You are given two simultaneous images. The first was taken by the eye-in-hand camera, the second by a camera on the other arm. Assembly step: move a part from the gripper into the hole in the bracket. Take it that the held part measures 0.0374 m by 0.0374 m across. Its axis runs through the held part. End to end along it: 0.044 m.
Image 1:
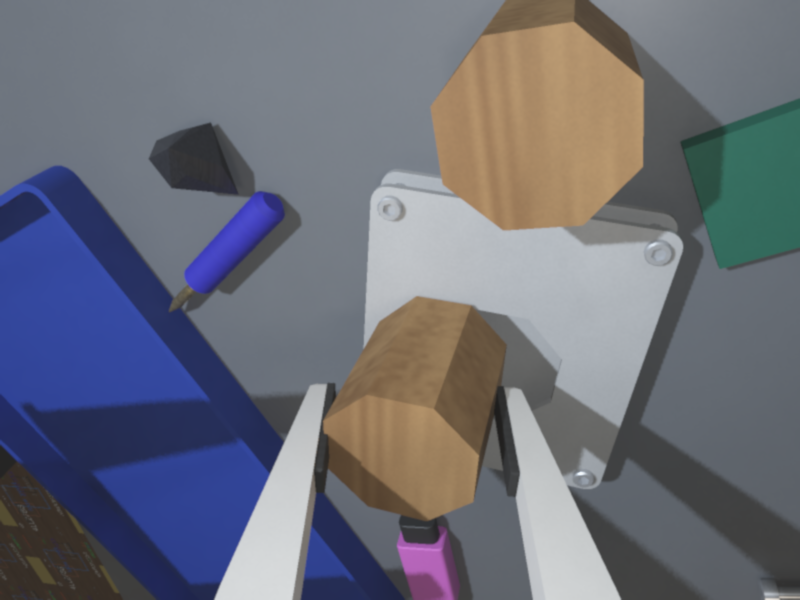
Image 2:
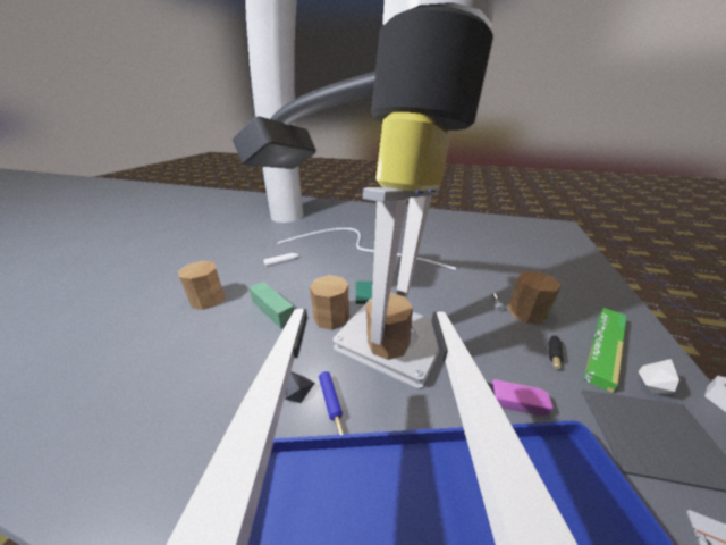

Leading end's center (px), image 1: (440, 354)
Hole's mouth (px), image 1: (489, 368)
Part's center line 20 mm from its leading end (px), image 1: (423, 397)
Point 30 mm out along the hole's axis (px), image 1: (475, 440)
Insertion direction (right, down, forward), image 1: [0.23, -0.52, 0.82]
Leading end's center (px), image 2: (388, 342)
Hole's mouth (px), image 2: (397, 335)
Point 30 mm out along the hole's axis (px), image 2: (399, 311)
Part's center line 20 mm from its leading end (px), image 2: (388, 327)
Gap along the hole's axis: 1.1 mm
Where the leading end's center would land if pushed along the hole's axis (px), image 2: (388, 343)
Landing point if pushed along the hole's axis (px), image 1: (440, 352)
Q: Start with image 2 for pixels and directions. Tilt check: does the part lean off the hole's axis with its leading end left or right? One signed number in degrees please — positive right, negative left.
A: 1.2
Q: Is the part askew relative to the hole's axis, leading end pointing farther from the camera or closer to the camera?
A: Farther
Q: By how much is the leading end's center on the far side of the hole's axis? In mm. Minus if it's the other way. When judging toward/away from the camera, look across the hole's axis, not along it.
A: -12.6
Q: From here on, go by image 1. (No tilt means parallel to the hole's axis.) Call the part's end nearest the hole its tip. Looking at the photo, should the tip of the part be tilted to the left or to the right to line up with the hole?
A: To the left.
